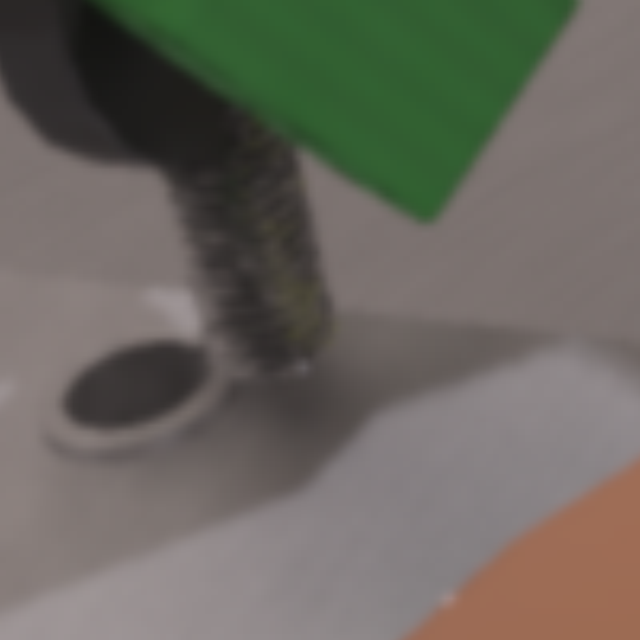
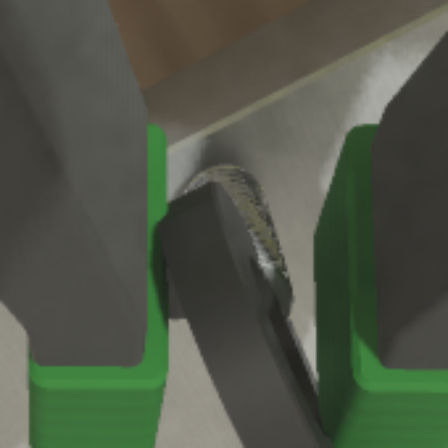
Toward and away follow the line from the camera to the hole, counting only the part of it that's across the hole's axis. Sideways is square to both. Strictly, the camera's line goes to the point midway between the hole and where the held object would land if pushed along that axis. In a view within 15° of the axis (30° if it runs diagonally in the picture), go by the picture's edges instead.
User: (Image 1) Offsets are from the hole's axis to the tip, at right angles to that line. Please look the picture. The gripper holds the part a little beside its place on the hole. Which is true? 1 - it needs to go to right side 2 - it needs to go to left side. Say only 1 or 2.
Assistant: 2
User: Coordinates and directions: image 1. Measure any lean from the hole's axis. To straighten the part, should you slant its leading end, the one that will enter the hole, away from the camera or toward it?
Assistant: toward
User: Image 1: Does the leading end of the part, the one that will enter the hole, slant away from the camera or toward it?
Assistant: away
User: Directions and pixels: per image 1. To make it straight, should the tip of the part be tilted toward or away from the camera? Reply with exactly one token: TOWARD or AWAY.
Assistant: TOWARD
